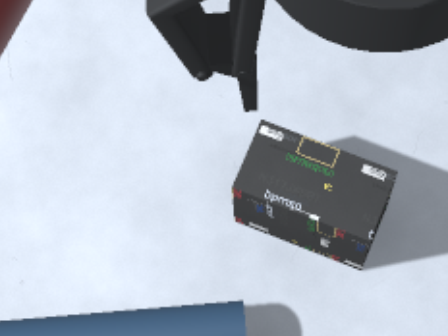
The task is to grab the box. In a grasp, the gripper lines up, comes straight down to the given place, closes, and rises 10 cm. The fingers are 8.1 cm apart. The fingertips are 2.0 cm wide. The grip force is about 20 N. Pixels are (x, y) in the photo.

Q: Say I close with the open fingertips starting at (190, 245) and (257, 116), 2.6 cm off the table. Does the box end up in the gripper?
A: No
